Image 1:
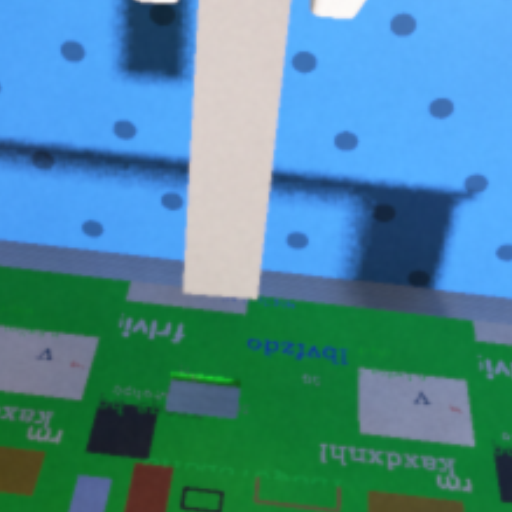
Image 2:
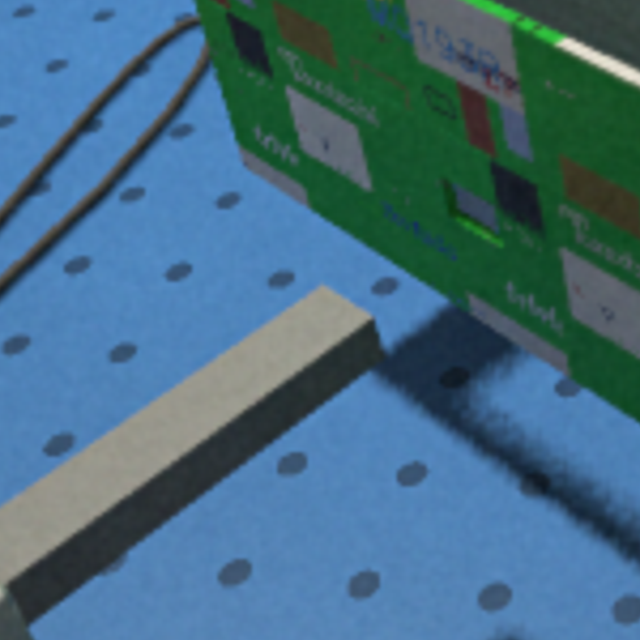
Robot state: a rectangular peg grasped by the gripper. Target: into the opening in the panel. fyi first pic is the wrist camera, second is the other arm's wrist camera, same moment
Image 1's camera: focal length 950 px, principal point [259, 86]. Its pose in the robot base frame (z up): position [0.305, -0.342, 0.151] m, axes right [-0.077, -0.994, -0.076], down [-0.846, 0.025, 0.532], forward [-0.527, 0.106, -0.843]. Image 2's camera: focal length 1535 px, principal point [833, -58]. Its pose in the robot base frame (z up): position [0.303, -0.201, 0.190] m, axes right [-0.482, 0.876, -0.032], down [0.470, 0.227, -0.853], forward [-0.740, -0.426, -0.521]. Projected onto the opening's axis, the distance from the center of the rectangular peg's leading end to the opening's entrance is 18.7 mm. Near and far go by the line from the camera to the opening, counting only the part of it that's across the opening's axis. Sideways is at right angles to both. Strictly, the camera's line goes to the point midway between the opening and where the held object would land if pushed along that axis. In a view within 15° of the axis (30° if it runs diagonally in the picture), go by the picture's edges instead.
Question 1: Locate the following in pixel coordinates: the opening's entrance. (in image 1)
[203, 395]

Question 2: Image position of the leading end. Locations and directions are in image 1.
[221, 278]

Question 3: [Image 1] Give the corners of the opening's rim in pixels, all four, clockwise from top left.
[171, 372], [241, 380], [236, 418], [164, 410]

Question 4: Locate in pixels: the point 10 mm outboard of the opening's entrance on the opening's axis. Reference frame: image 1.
[206, 347]

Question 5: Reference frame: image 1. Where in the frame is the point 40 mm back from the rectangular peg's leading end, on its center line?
[242, 27]

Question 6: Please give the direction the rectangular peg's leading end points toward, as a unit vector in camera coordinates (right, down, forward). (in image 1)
[-0.08, 0.84, 0.54]

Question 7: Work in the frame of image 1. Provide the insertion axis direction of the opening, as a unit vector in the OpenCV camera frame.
[-0.08, 0.84, 0.54]

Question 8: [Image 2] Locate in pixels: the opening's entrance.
[471, 211]

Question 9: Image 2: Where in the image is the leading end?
[354, 320]

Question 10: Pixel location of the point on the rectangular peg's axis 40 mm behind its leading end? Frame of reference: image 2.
[42, 545]

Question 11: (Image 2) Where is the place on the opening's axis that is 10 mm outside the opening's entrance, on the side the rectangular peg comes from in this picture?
[409, 255]

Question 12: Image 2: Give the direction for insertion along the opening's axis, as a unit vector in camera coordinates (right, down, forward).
[0.61, -0.43, 0.66]

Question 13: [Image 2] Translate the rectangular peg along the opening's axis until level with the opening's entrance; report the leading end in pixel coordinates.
[471, 236]

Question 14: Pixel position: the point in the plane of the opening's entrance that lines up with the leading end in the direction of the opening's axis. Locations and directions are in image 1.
[214, 370]

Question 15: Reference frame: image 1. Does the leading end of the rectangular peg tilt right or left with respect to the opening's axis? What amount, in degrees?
0 degrees

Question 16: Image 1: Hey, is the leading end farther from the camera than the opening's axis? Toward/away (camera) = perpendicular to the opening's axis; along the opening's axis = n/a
yes

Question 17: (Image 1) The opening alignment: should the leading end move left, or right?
left

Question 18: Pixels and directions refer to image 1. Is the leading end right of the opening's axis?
yes

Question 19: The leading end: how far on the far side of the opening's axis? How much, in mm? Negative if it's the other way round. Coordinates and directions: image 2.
4

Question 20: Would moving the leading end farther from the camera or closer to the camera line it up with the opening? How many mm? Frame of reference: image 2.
closer, 4 mm
